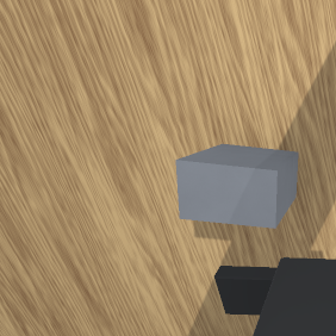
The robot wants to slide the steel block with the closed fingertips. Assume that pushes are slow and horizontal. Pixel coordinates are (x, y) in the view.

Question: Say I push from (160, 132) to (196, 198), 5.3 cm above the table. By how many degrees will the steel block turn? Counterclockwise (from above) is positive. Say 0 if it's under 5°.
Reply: 16
